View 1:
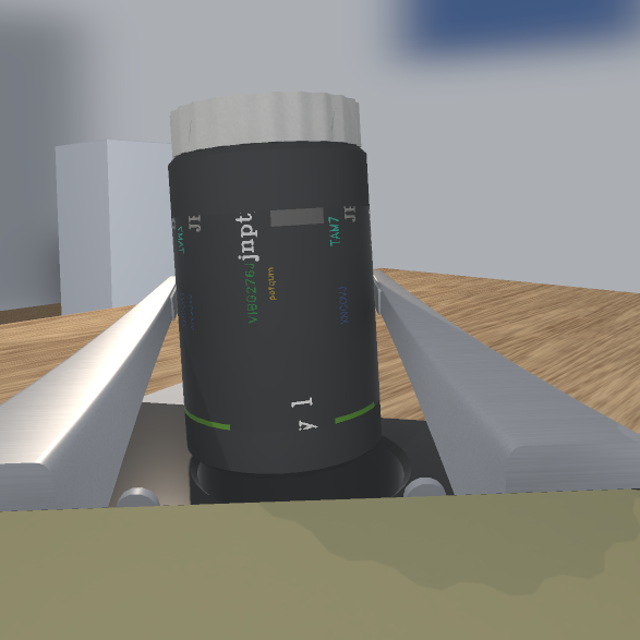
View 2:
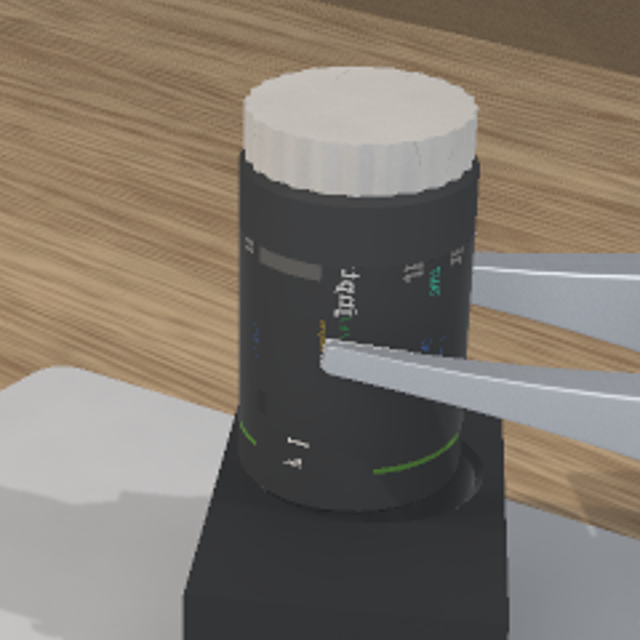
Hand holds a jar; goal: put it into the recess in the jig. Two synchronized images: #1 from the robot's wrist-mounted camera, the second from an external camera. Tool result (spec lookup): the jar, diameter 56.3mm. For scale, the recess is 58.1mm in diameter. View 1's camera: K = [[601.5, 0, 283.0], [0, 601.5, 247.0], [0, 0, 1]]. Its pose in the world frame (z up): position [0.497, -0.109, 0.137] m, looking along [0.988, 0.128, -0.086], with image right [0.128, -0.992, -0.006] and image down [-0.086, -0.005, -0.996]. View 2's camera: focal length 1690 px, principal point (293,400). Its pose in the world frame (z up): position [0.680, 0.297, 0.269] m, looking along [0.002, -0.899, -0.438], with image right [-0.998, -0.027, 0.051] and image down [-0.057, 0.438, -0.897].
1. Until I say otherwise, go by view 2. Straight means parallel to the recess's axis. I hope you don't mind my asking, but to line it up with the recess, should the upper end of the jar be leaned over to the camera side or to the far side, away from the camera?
Far side
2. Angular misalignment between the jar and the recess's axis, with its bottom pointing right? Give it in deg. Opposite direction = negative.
1.9
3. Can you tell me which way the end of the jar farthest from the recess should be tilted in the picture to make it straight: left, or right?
Right
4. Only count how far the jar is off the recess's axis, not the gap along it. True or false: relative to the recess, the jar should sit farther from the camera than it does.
True
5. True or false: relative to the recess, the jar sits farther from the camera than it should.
False
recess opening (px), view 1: (300,459)
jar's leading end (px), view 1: (284,439)
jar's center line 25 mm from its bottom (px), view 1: (279,355)
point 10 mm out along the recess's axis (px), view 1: (299,425)
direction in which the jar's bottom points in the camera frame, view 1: [0.06, 1.00, 0.04]
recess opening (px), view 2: (364,462)
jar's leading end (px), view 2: (348,457)
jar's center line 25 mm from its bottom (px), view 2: (351,372)
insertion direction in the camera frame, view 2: [-0.05, 0.90, 0.44]
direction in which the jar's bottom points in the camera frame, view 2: [-0.01, 0.87, 0.49]
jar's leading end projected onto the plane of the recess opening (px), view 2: (347,470)
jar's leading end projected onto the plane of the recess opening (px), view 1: (284,452)
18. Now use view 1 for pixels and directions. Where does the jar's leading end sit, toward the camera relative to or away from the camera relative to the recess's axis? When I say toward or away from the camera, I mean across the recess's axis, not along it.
away
